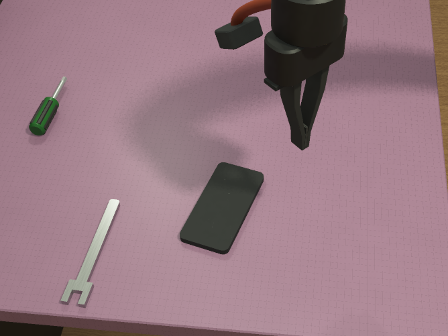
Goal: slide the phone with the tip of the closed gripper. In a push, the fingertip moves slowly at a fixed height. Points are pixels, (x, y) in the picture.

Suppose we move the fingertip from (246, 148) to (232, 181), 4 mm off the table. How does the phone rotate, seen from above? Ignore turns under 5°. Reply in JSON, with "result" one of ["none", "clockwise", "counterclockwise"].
{"result": "none"}
